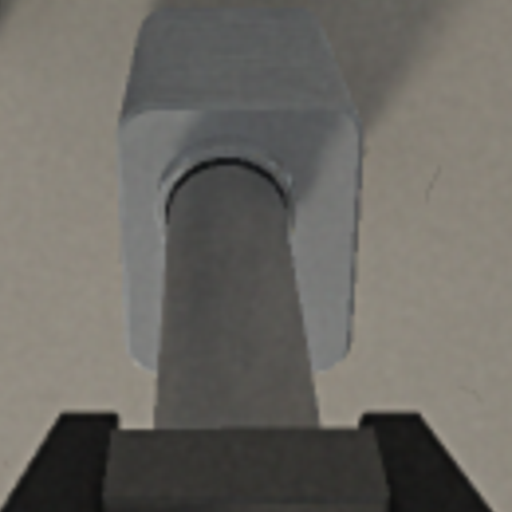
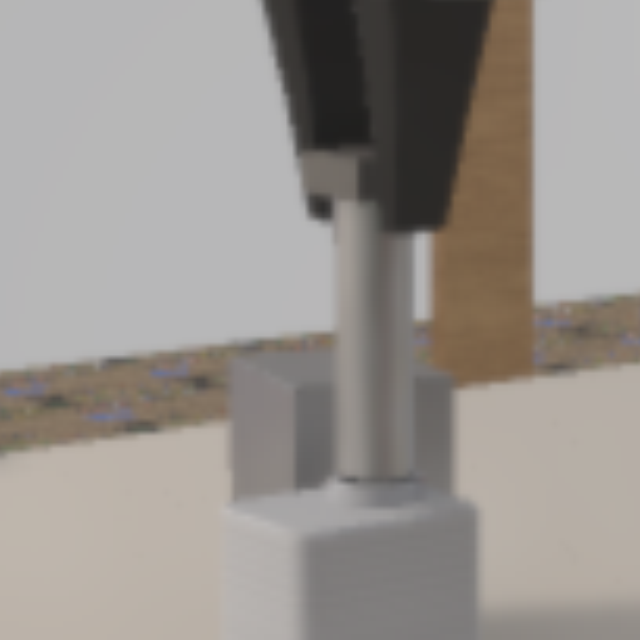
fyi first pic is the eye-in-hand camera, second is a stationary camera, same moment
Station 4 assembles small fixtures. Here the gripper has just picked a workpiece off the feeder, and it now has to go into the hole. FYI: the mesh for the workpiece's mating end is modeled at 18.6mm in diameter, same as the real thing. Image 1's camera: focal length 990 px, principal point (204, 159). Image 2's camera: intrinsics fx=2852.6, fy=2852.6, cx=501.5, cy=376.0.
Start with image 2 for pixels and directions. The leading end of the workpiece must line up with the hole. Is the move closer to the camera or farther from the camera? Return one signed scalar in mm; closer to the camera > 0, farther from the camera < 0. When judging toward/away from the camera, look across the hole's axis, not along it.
0
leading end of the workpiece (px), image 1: (226, 219)
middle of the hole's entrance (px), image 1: (226, 213)
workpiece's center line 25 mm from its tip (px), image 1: (230, 302)
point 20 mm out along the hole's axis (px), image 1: (229, 277)
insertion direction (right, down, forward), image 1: [0.00, -0.40, 0.92]
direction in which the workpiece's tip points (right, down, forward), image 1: [0.00, -0.40, 0.92]
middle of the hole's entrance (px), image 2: (376, 476)
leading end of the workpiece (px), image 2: (375, 470)
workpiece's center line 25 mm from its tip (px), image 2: (375, 366)
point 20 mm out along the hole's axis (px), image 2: (376, 393)
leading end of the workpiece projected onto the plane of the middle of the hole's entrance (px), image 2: (376, 476)
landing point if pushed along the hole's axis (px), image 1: (226, 214)
